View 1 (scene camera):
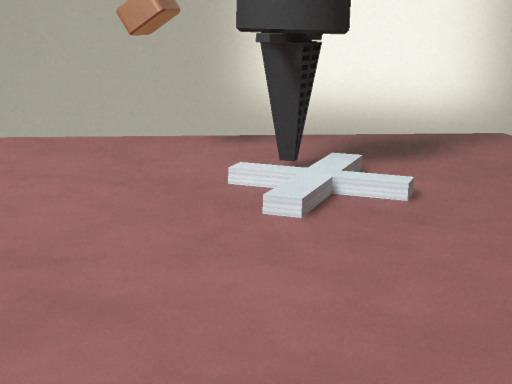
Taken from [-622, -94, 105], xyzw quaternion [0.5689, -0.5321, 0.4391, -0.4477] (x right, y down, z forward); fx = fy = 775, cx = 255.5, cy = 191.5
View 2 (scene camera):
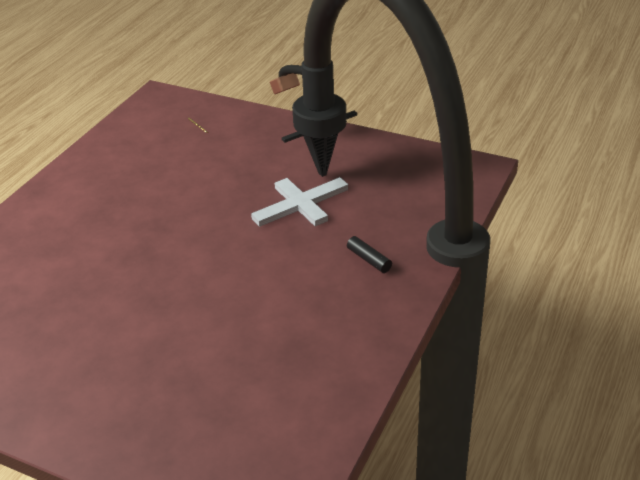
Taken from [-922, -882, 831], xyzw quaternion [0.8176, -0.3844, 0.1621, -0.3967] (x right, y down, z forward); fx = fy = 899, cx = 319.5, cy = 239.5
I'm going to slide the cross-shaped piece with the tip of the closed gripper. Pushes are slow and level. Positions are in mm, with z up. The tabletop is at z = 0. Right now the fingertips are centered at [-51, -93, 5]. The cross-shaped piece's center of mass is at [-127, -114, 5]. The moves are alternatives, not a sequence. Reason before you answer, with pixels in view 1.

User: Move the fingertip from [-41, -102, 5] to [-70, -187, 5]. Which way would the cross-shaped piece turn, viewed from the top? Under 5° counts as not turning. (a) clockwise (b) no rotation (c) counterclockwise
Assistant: Center of mass: [319, 180]
Path: [299, 158] to [418, 169]
Looking along the push, its line passes 77 mm left of the center of mass.
Pushing on the left turns it clockwise.
Answer: a

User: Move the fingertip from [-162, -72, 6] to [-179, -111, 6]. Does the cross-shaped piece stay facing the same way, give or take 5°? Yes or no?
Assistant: Center of mass: [319, 180]
Path: [251, 188] to [316, 196]
Looking along the push, its line passes 50 mm right of the center of mass.
Pushing on the right turns it counterclockwise.
Answer: No

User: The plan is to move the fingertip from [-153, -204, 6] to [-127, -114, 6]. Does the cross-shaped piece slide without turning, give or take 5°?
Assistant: Center of mass: [319, 180]
Path: [467, 193] to [319, 179]
The line of the push goes through the center of mass.
That leaves almost no lever to turn it.
Answer: Yes.

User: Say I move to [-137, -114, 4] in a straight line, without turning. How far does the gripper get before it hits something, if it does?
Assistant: Path of the gripper's tip: [288, 160] to [319, 185]
Height above the table: 5 mm to 4 mm
After 48 mm, a finger hits the cross-shaped piece at [314, 163].
Answer: About 48 mm

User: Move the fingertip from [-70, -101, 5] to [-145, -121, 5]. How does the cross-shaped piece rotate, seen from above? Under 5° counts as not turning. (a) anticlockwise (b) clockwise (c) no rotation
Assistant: Center of mass: [319, 180]
Path: [298, 164] to [330, 186]
Looking along the push, its line passes 2 mm left of the center of mass.
That leaves almost no lever to turn it.
Answer: c

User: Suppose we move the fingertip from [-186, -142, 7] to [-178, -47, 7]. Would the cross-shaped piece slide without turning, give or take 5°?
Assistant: Center of mass: [319, 180]
Path: [371, 200] to [207, 191]
Looking along the push, its line passes 57 mm left of the center of mass.
Pushing on the left turns it clockwise.
Answer: No.

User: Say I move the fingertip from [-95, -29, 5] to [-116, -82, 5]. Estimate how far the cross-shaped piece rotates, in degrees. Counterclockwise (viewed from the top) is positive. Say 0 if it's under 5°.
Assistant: Center of mass: [319, 180]
Path: [195, 168] to [270, 176]
Looking along the push, its line passes 2 mm right of the center of mass.
That leaves almost no lever to turn it.
Answer: 0

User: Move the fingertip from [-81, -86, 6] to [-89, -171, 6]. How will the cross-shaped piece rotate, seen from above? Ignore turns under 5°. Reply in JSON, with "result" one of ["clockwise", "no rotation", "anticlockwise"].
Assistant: Center of mass: [319, 180]
Path: [277, 166] to [399, 172]
Looking along the push, its line passes 43 mm left of the center of mass.
Pushing on the left turns it clockwise.
Answer: {"result": "clockwise"}
